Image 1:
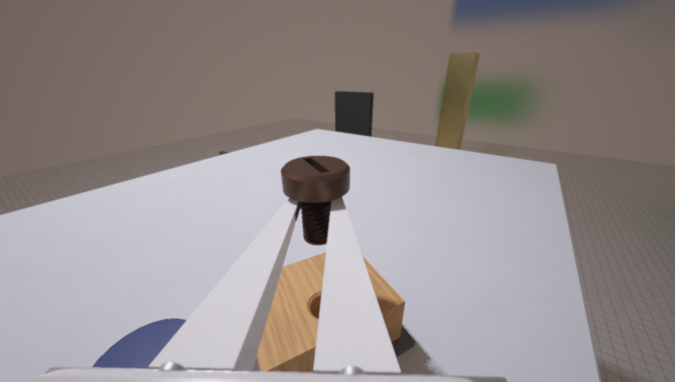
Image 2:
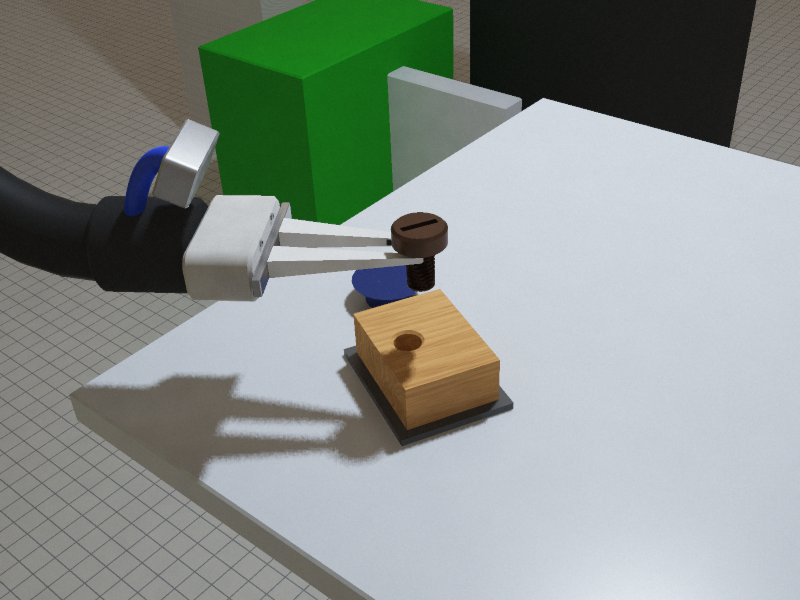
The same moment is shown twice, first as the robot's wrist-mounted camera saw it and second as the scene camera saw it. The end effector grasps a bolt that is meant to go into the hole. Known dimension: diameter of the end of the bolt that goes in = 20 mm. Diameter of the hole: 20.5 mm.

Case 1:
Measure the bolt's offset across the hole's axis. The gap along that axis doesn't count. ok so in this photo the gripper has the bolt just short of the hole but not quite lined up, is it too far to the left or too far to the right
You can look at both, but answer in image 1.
too far to the left
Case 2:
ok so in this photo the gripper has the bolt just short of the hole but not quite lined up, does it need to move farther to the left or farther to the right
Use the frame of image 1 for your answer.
farther to the right
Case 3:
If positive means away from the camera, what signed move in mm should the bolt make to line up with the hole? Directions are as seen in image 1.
-11.1 mm
